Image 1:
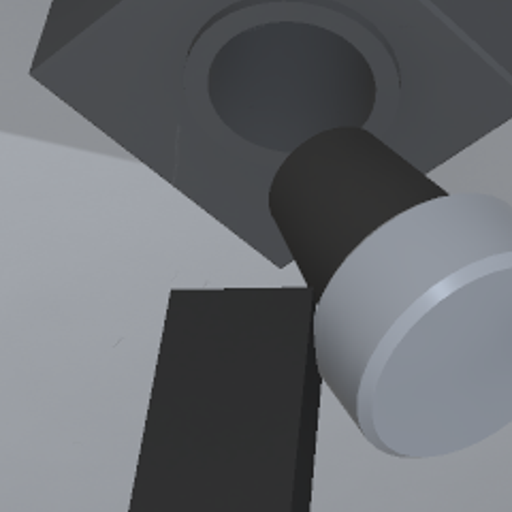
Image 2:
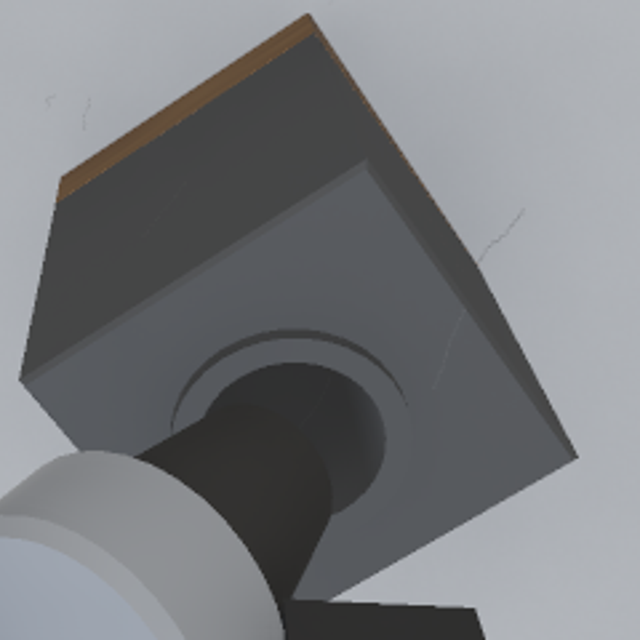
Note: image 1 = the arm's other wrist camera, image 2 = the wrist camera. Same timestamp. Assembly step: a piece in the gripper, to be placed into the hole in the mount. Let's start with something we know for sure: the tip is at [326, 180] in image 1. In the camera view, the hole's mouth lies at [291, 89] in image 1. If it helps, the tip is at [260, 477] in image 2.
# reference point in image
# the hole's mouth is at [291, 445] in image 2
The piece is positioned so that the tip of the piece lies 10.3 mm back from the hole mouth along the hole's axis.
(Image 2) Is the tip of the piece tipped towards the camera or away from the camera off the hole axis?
away
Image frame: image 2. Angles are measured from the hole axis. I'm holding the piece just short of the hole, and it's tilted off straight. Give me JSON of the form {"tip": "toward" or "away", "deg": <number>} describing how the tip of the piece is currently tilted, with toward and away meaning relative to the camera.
{"tip": "away", "deg": 9}
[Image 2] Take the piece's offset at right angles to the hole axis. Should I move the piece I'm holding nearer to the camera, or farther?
I should move it farther.
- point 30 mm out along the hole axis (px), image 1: [265, 291]
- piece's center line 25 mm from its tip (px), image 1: [453, 334]
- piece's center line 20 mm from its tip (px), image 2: [132, 615]
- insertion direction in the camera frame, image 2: [-0.01, -0.29, 0.96]
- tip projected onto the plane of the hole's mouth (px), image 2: [252, 407]
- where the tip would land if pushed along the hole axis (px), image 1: [333, 116]
